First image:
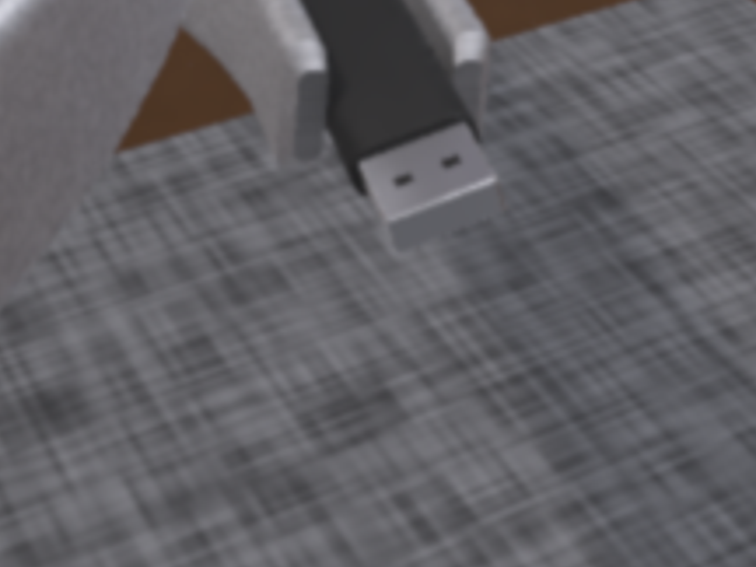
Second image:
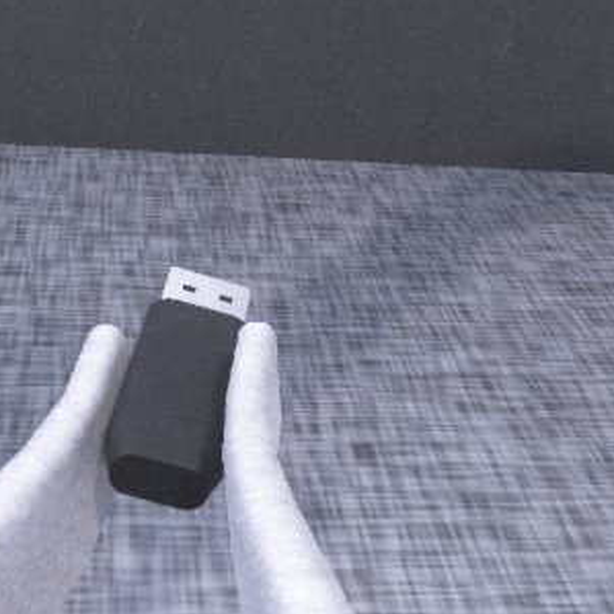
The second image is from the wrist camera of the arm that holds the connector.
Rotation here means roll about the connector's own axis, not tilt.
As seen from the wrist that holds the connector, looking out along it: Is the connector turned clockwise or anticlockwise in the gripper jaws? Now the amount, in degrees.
19.1° clockwise
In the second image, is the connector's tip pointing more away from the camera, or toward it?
Away
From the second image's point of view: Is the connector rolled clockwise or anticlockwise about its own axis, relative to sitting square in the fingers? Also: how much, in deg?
19.1° clockwise
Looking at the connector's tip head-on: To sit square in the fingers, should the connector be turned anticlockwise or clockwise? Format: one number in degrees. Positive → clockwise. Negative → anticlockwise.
19.1
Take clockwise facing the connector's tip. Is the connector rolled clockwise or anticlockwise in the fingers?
Anticlockwise
